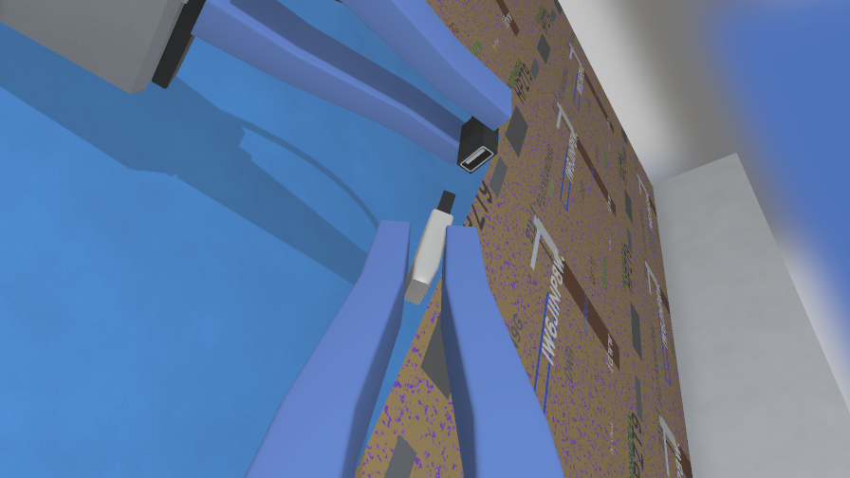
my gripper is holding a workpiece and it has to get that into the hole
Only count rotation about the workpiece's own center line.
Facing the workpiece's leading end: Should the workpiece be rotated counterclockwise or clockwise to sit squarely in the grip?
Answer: Clockwise
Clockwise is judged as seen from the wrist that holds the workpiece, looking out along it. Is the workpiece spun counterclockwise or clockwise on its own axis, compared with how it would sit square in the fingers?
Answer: Clockwise
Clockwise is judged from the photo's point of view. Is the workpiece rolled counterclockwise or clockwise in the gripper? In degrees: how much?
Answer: 14° clockwise
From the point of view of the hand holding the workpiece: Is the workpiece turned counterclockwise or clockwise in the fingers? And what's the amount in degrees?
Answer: 14° clockwise
